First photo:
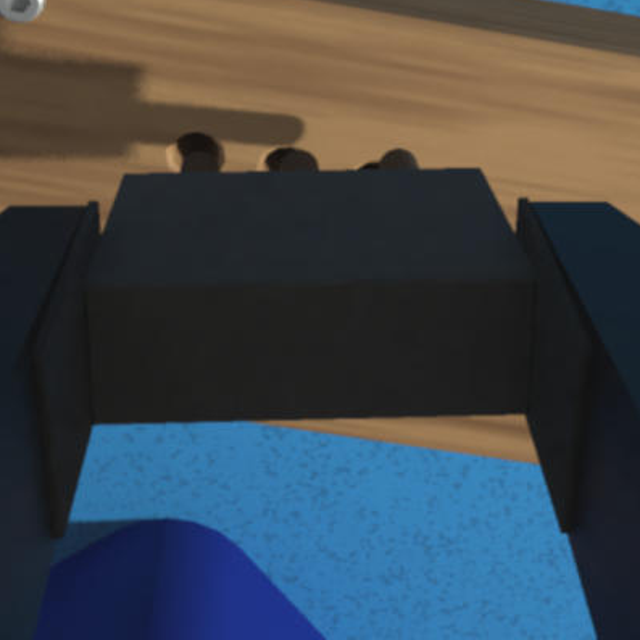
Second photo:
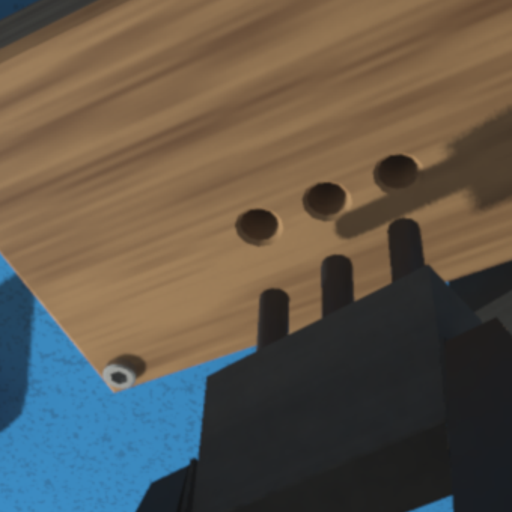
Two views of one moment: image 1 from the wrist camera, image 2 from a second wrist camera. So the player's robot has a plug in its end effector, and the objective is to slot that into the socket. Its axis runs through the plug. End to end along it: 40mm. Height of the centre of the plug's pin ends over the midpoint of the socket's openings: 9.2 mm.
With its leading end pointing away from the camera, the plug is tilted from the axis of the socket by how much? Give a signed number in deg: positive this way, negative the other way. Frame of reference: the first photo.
6.6
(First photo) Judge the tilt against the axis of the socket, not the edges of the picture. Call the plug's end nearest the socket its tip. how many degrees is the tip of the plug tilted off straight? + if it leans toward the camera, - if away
-6.6°
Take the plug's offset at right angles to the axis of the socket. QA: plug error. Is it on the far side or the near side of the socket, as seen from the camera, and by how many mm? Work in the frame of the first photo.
Near side, 5.4 mm
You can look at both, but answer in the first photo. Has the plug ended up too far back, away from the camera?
No
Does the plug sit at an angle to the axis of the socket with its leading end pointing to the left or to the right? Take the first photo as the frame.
left
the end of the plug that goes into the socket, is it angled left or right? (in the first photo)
left
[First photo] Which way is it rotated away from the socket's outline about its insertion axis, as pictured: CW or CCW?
CCW
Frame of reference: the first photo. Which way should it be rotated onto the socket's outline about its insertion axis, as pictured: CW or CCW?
CW
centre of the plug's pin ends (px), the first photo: (299, 168)
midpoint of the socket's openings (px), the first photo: (286, 170)
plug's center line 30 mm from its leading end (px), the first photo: (307, 293)
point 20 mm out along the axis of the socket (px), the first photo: (283, 257)
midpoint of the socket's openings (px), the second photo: (326, 201)
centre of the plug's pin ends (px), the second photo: (336, 265)
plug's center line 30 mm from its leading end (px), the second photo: (341, 432)
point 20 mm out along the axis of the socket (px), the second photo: (322, 282)
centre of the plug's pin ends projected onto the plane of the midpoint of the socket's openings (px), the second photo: (338, 229)
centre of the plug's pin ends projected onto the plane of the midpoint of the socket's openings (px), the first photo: (299, 133)
